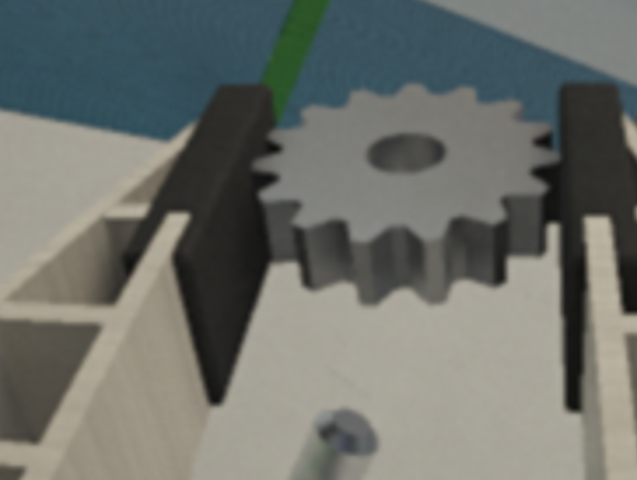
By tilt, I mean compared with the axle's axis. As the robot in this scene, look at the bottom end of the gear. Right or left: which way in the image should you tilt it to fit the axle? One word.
left
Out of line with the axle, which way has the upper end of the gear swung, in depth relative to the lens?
Toward the lens
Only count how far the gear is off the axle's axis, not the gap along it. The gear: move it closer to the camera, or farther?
Closer
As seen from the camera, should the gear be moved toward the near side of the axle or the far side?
near
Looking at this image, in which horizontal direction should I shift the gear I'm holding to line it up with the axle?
To the right.
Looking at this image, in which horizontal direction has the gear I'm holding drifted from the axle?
To the left.
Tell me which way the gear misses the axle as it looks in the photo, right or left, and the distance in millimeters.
Left, 4.0 millimeters
